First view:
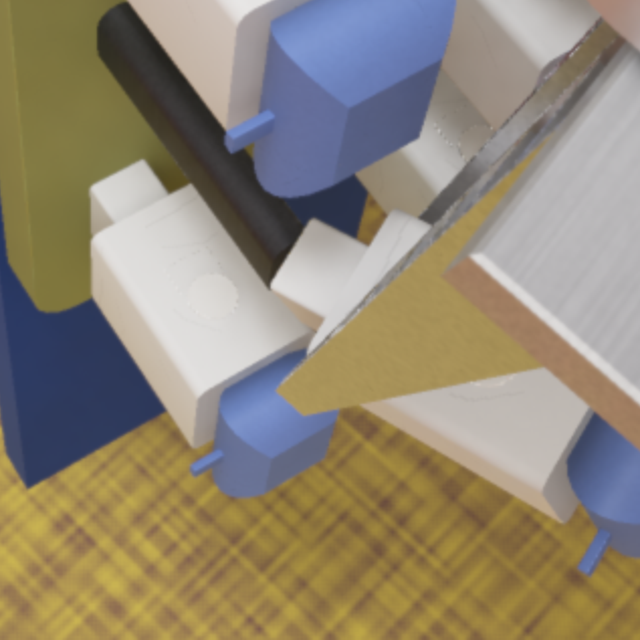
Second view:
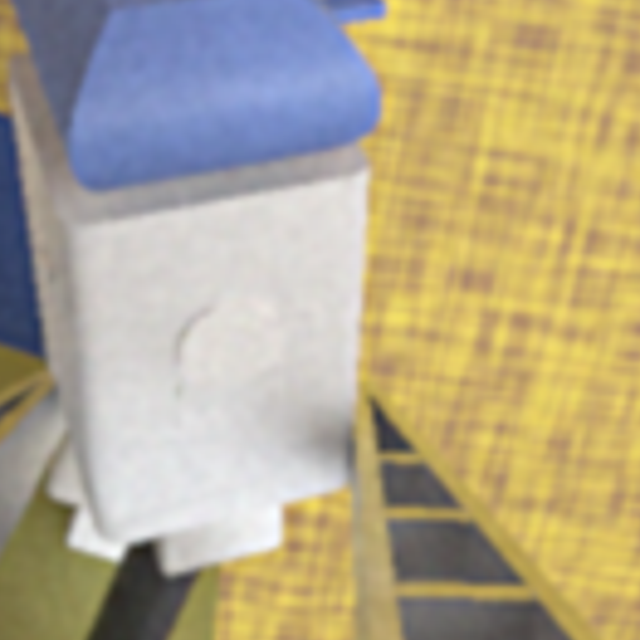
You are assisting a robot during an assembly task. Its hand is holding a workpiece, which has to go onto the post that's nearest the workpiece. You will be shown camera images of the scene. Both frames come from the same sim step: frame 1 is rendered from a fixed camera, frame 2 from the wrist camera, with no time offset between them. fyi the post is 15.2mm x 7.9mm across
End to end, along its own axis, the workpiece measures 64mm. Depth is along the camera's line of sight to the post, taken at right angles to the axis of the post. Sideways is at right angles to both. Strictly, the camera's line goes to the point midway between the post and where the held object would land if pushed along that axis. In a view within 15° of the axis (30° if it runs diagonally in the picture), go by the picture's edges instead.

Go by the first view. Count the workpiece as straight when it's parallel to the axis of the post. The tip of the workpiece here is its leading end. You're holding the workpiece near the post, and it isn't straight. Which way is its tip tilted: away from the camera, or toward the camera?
away

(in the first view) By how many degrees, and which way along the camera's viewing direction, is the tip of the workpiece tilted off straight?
4° away from the camera

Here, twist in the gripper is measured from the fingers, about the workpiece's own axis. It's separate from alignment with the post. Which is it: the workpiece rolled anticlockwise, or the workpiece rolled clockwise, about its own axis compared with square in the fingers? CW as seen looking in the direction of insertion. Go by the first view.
anticlockwise

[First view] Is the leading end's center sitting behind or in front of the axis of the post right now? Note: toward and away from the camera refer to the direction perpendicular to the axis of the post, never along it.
in front

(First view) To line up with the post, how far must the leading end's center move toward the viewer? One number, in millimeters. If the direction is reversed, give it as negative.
-4

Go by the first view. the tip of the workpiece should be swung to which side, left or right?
right

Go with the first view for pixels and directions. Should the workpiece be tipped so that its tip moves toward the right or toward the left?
Its tip should move toward the right.

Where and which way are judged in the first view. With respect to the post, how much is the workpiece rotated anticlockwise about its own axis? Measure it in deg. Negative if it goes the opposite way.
21

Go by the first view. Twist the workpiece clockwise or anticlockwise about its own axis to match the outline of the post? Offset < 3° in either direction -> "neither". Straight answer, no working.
clockwise
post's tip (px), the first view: [290, 264]
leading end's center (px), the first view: [306, 270]
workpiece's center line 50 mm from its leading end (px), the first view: [605, 433]
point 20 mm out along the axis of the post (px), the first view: [365, 365]
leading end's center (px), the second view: [198, 491]
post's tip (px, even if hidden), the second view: [189, 494]
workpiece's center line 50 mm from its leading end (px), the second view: [179, 100]
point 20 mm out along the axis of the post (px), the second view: [252, 353]
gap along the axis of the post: 4 mm
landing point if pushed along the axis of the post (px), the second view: [186, 517]
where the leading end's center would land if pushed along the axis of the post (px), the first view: [293, 252]

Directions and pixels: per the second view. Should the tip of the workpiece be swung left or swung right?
It should be swung left.

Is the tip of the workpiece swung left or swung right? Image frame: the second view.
It's swung right.
